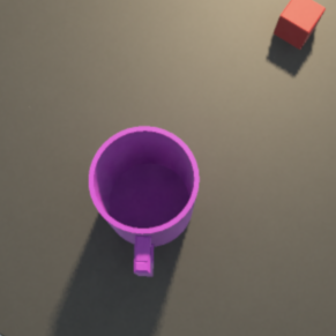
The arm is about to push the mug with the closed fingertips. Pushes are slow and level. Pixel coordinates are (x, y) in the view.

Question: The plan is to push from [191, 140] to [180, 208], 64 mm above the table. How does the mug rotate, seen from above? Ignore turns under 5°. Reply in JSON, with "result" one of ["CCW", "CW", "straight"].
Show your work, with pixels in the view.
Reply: In the view, it goes mostly down.
The center of mass is at [147, 200]. Projected to the push's height, it's at [145, 195].
The push's line passes right of the center of mass.
Pushing down, right of the center of mass, turns it clockwise.
Answer: {"result": "CW"}
